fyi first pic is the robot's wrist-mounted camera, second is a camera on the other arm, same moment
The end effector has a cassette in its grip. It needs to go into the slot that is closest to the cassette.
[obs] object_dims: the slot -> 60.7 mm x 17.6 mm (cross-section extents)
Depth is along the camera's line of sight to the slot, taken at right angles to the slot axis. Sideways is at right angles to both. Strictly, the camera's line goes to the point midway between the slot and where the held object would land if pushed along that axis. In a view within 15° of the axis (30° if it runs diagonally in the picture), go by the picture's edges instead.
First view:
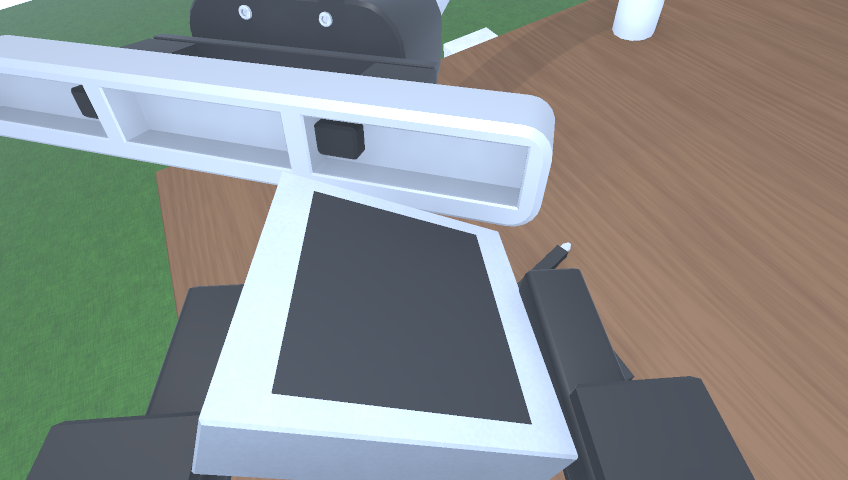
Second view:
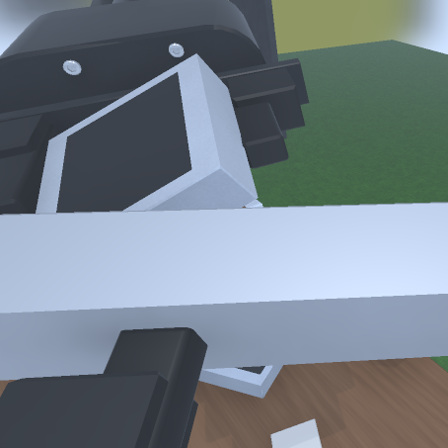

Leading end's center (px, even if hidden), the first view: (389, 225)
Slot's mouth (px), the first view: (408, 162)
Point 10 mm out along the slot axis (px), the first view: (397, 180)
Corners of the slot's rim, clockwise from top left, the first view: (302, 116), (528, 148), (516, 208), (311, 173)
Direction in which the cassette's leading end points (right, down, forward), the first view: [-0.09, -0.64, 0.77]
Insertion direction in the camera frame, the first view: [0.27, -0.60, 0.75]
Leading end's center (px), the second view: (147, 239)
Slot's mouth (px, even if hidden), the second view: (91, 245)
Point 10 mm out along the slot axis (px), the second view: (109, 211)
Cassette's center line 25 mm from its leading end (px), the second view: (144, 179)
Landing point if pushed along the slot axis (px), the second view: (130, 276)
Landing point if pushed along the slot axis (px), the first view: (402, 203)

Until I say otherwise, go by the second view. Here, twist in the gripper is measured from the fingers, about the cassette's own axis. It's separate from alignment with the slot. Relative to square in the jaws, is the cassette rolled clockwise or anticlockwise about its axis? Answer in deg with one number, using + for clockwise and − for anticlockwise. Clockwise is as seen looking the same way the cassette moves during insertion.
20.9

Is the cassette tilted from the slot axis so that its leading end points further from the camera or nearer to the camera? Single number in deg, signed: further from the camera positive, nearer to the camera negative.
-13.7

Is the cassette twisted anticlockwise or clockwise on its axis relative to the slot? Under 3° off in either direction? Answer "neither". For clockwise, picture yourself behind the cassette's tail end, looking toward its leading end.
Clockwise

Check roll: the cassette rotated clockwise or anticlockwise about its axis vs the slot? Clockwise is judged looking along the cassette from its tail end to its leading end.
Clockwise

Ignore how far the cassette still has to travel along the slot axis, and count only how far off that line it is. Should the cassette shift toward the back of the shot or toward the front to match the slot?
Toward the front
